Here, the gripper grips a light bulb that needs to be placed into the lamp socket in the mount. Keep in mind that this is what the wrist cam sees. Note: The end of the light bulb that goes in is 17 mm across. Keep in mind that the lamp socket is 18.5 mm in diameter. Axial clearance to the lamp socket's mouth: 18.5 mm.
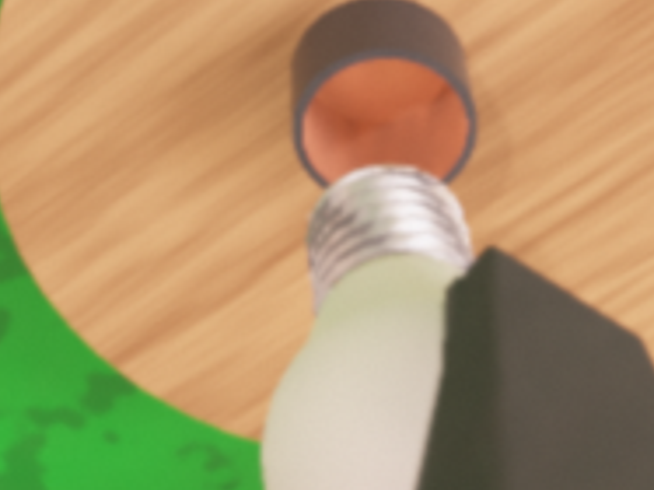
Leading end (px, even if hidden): (383, 229)
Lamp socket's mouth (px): (385, 131)
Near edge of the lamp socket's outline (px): (378, 60)
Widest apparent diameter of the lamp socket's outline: 163 px
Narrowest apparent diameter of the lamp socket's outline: 138 px
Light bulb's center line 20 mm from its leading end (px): (406, 347)
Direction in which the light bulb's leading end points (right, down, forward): [-0.14, -0.61, 0.78]
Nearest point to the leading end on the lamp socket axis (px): (396, 225)
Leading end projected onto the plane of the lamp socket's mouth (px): (374, 135)
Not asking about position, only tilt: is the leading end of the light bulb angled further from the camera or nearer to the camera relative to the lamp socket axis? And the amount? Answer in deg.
1 deg further
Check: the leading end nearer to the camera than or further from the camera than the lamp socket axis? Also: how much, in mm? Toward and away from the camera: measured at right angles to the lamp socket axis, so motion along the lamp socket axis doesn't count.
0.3 mm further
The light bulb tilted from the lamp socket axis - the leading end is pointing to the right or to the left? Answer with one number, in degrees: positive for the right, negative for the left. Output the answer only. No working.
-3
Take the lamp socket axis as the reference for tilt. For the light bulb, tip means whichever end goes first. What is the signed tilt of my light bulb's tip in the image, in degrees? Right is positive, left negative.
-3°
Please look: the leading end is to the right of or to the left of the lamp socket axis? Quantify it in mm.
1.3 mm left
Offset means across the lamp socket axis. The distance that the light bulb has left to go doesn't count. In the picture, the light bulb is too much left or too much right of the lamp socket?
Too much left
